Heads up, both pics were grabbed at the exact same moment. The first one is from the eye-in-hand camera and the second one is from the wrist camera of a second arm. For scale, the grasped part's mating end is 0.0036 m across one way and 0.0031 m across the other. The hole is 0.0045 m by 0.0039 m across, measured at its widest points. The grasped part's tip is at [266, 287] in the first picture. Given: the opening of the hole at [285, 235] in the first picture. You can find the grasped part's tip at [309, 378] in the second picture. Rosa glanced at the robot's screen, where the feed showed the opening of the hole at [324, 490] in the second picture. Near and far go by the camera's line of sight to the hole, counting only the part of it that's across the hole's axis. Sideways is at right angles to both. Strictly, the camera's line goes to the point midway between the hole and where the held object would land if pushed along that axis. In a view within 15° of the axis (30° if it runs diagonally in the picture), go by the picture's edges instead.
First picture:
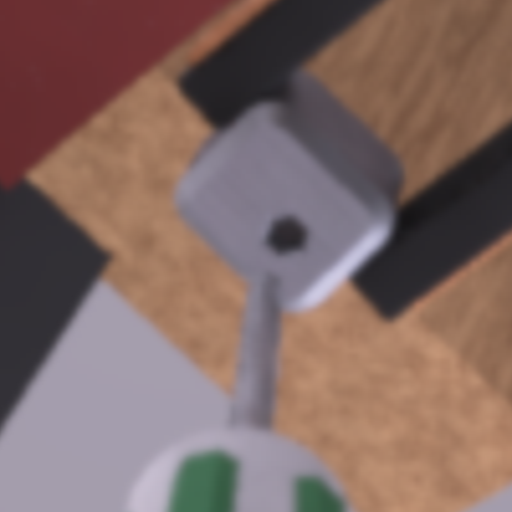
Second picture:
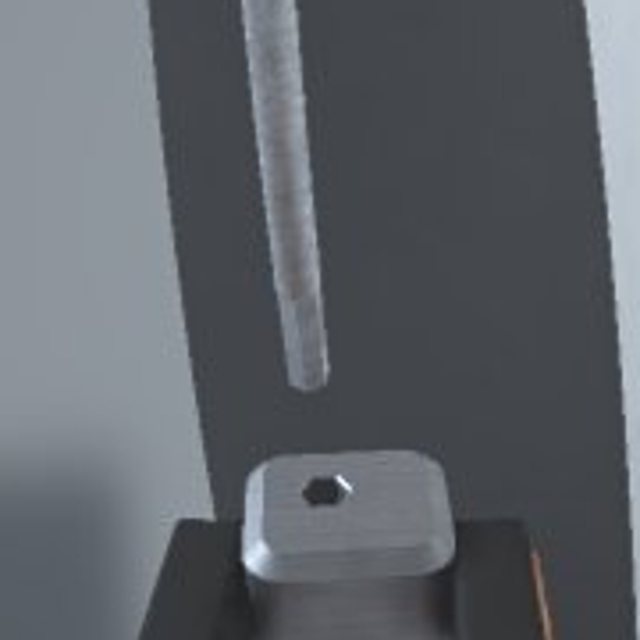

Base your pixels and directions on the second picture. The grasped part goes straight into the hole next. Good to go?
Not yet. Tilt the grasped part's back end 2° to the right and 7° further from the camera, pivoting on its tip. Turn it 20° clockwise, as seen from its back end. Move the grasped part 1 mm to the right and 1 mm nearer to the camera. Then push it straight in.
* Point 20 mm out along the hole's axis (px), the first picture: [256, 302]
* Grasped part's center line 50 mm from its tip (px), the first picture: [247, 463]
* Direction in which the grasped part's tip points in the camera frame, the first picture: [0.04, -0.18, 0.98]
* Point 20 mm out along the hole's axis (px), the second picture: [312, 303]
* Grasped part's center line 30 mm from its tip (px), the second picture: [273, 55]
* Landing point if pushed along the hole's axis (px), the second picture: [317, 482]
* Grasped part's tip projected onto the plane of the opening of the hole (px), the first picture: [282, 248]
